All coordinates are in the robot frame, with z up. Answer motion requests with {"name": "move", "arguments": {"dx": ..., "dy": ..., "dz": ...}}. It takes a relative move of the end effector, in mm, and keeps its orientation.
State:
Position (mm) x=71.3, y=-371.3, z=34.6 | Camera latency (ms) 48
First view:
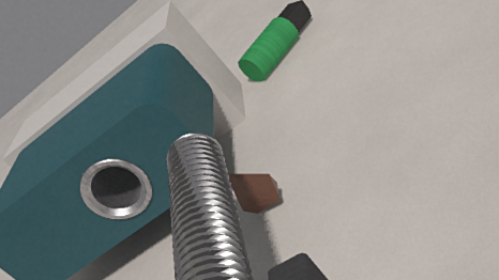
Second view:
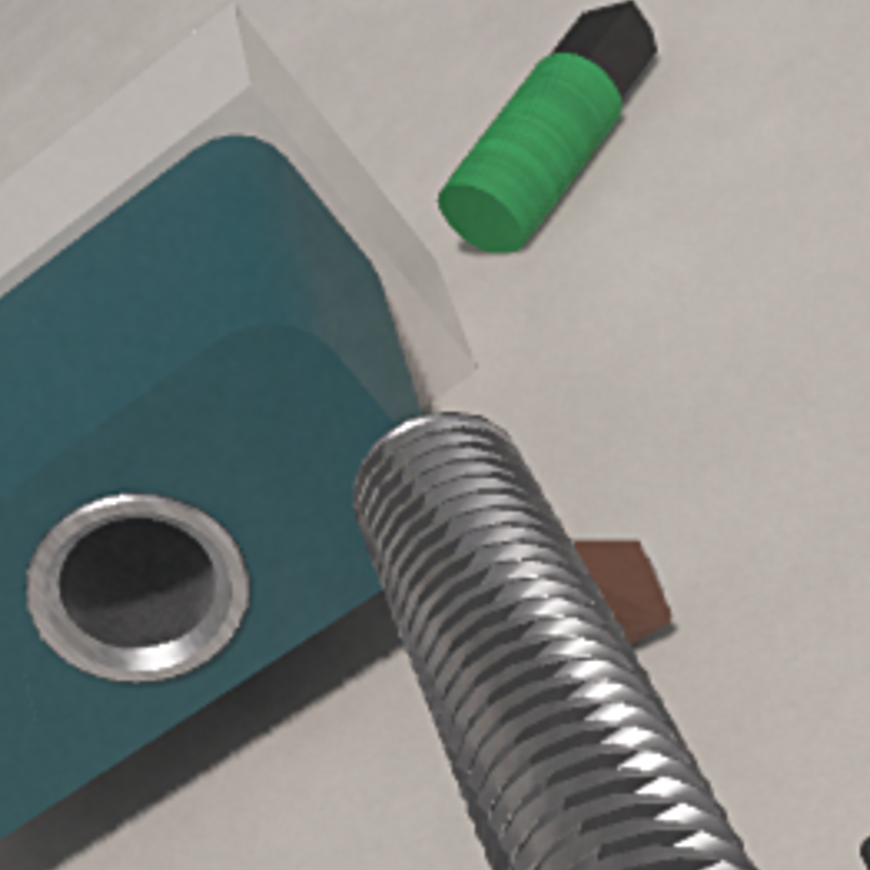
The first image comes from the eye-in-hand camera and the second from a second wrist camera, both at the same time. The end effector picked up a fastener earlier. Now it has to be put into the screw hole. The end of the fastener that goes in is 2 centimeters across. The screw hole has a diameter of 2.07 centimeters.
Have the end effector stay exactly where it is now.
{"name": "move", "arguments": {"dx": 0.0, "dy": 0.0, "dz": 0.0}}
